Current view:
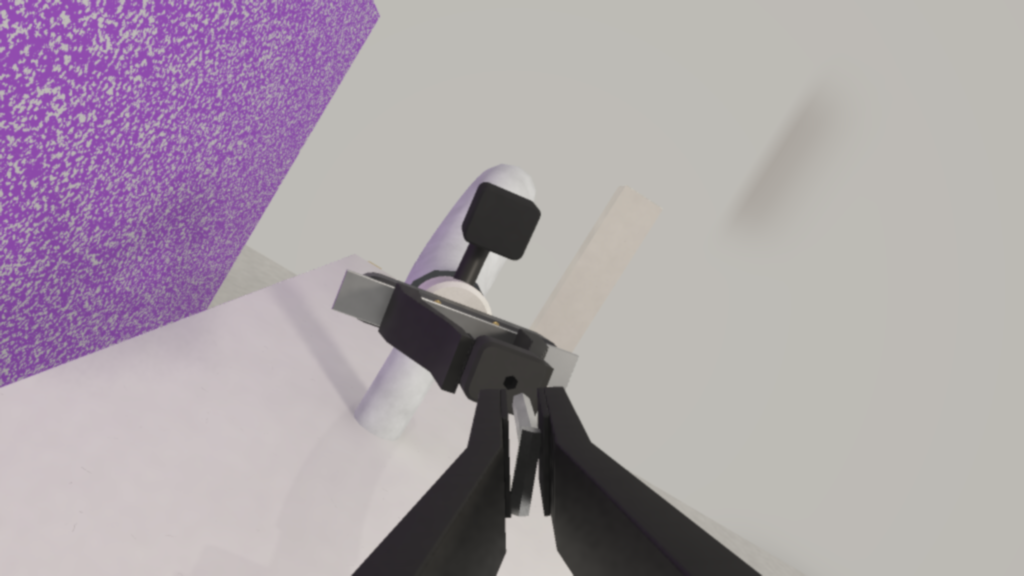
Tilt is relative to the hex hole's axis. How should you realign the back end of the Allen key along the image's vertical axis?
Tilt it down
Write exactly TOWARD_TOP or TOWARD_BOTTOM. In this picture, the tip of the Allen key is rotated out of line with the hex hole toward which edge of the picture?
TOWARD_BOTTOM
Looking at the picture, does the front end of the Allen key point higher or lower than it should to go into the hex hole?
lower
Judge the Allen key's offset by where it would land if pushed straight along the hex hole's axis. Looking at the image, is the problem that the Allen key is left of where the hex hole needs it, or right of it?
It's left of it.
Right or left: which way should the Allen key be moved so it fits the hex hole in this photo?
right
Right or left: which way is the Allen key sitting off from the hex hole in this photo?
left
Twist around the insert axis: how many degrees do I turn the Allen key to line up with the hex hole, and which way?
12°, clockwise
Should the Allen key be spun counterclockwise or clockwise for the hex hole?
Clockwise
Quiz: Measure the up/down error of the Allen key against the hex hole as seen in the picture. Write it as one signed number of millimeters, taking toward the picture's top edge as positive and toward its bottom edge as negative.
+9.9 mm
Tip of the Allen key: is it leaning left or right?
Right.
